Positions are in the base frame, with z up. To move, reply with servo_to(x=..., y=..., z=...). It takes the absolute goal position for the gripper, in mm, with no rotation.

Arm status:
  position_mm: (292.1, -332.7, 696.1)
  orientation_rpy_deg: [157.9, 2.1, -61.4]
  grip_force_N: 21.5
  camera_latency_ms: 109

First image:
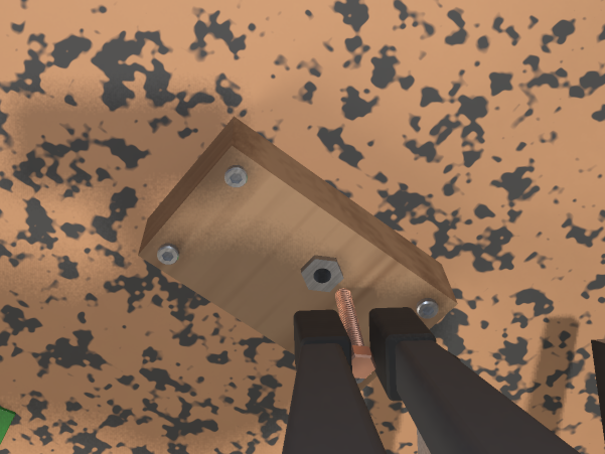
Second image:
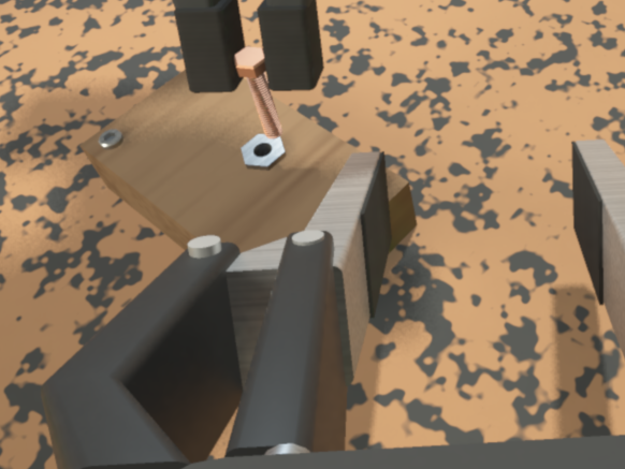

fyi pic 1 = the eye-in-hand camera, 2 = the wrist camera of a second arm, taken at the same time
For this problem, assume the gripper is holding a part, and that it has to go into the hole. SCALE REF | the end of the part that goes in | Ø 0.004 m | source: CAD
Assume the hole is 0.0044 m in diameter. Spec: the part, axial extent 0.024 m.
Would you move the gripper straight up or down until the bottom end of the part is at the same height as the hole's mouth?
servo_to(x=292.1, y=-332.7, z=689.6)
